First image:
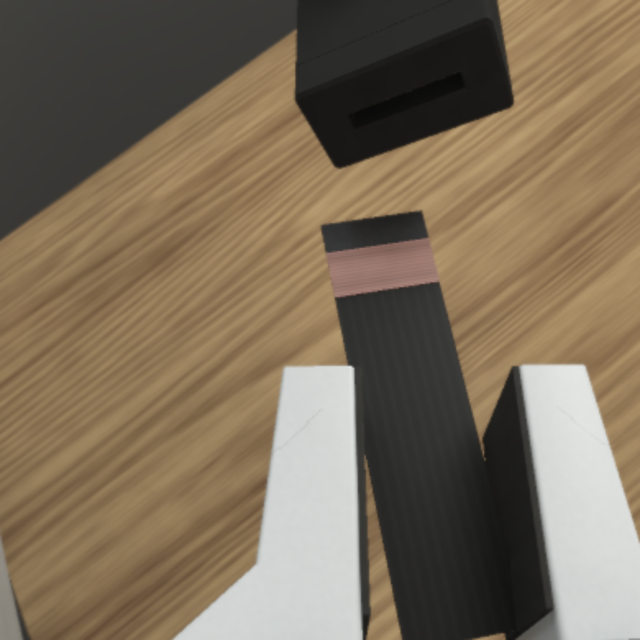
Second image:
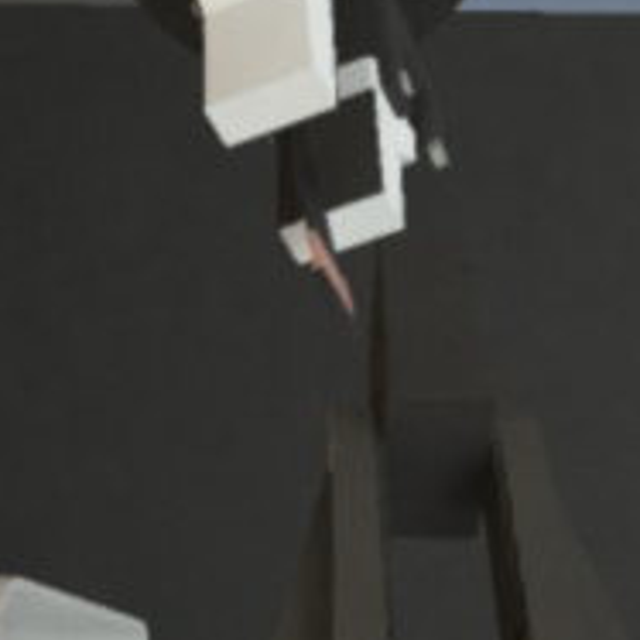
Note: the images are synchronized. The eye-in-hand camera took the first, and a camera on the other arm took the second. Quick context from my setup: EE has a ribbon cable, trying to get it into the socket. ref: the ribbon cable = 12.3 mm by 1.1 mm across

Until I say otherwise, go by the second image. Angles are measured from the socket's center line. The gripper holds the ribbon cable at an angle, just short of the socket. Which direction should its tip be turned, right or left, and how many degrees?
Left, 9 degrees
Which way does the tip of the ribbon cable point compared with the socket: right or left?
Right
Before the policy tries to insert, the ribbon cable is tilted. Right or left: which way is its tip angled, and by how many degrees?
Right, 9 degrees
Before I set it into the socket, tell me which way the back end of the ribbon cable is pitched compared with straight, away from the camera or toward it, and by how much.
Toward the camera by 7°
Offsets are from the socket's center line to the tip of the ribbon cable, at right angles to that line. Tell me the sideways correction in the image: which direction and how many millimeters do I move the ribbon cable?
Right, 9.3 mm
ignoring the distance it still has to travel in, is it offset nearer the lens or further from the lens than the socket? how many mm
further from the lens, 7.1 mm
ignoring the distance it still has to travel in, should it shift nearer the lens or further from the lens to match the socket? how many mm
nearer the lens, 7.1 mm
